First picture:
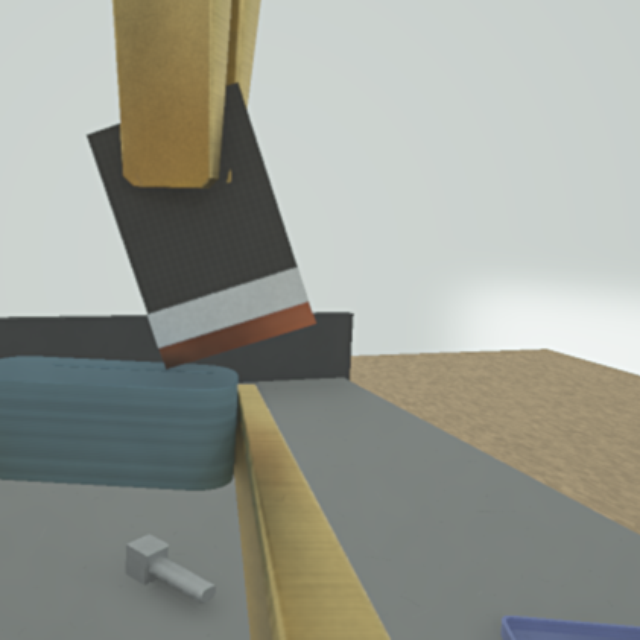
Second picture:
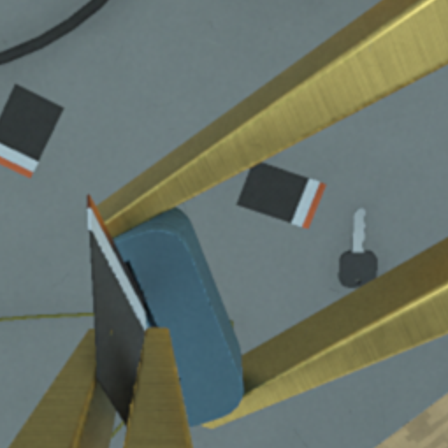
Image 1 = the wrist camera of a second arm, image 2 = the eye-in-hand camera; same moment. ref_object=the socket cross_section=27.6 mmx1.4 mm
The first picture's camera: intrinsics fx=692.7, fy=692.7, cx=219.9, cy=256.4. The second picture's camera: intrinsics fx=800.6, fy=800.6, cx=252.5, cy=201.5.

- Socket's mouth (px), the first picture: (132, 368)
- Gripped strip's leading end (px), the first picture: (240, 346)
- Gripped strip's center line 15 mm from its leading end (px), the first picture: (212, 263)
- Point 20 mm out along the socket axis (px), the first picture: (136, 252)
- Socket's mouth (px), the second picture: (152, 323)
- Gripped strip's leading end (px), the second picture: (116, 249)
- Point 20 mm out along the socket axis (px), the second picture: (143, 376)
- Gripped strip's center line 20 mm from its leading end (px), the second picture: (123, 327)
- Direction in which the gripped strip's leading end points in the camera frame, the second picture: [-0.19, -0.59, 0.78]
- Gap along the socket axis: 4.8 mm
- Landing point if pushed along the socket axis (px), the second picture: (119, 239)
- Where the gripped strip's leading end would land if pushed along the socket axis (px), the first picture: (239, 374)

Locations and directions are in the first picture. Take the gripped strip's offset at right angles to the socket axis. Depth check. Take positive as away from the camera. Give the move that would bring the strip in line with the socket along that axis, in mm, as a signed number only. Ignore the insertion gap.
+2.2

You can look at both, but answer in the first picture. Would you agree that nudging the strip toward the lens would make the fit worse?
Yes

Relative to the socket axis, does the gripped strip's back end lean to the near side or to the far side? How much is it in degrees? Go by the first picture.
1° to the near side

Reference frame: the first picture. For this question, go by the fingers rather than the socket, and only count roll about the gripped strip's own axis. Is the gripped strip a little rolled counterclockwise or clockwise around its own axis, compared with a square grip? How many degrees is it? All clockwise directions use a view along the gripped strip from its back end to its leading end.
17° counterclockwise

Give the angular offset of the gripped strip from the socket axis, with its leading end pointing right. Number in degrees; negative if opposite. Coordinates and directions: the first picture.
21

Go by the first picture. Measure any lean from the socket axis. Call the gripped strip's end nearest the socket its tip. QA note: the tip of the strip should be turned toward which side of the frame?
Left

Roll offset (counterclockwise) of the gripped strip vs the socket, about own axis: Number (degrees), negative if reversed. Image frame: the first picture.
-2

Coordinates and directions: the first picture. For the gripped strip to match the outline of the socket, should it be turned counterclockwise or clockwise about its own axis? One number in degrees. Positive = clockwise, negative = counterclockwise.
-2

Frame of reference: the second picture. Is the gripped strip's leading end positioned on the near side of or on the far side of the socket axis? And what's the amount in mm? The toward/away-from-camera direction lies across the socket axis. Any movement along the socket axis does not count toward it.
15.6 mm to the near side

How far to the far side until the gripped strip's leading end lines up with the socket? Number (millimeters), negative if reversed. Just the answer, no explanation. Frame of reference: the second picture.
15.6
